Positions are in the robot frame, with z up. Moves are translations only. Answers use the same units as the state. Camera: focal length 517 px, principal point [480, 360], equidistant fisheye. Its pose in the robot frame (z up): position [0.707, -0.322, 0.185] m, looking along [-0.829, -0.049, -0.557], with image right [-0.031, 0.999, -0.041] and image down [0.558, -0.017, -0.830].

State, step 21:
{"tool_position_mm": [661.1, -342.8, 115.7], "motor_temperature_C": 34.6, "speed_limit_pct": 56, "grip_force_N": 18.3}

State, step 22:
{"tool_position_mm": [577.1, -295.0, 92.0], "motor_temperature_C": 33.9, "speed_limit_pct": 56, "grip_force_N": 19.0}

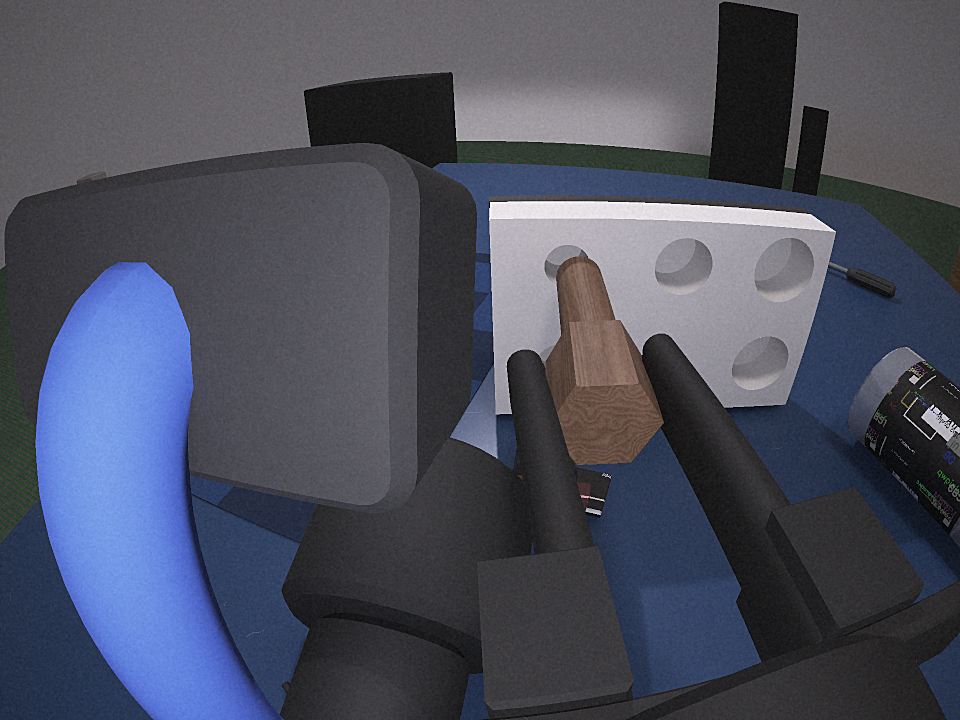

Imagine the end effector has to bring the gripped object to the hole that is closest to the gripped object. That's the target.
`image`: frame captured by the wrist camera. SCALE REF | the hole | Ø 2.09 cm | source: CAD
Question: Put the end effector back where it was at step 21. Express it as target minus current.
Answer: [84.0, -47.8, 23.7]
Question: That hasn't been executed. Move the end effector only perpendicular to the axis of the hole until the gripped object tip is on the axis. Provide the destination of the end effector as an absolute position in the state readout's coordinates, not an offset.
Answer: [577.1, -299.7, 94.9]
